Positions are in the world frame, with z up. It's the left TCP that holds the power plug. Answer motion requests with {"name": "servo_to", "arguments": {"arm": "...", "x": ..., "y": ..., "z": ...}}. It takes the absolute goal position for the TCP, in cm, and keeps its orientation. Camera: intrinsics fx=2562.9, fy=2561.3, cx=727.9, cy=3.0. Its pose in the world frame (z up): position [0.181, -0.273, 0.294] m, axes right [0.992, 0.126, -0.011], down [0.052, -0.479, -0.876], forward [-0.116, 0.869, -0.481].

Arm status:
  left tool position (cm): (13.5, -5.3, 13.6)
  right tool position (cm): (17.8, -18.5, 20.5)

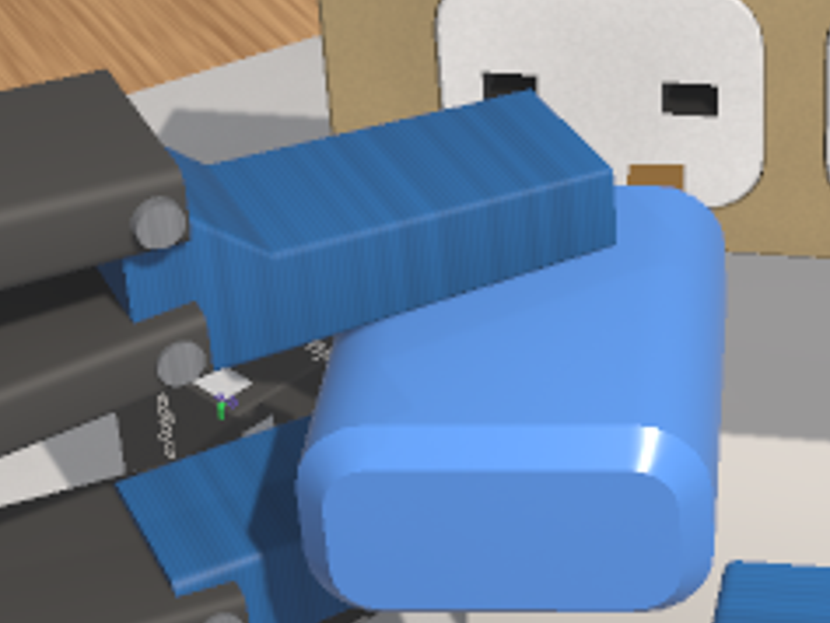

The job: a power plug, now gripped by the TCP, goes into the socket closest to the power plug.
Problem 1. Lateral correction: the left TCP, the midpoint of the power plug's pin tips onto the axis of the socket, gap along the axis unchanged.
{"name": "servo_to", "arguments": {"arm": "left", "x": 13.6, "y": -5.3, "z": 13.6}}
